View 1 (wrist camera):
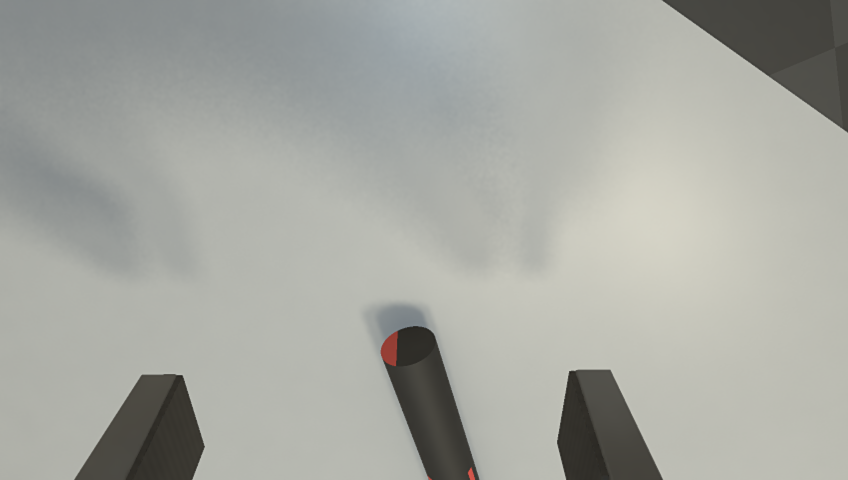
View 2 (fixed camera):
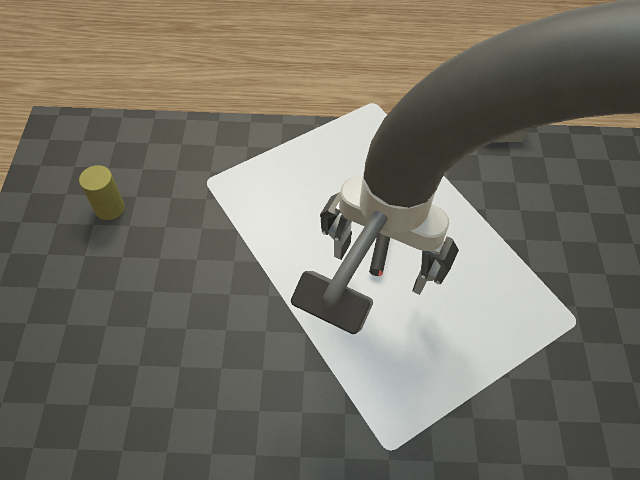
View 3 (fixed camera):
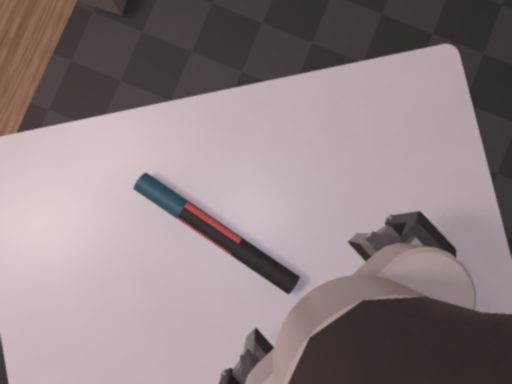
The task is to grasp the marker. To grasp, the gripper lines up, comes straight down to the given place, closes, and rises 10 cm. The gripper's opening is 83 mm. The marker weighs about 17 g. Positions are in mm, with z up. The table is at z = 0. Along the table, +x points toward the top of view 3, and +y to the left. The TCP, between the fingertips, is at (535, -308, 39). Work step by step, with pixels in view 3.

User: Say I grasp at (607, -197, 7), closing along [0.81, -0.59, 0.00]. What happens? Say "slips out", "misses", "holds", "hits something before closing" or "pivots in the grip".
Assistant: Open fingertips: (129, 236) and (194, 148)
Their height above the table: 7 mm
Way in: clear.
The fingers overlap it by 10 mm from their tips.
Width at the pads: 15 mm
Once gripped, the pads press on it head-on.
Weight: about 17 g
Center of mass: (216, 232), 52 mm horizontally from the middle of where it's gripped
The pads can hold that.
Answer: holds
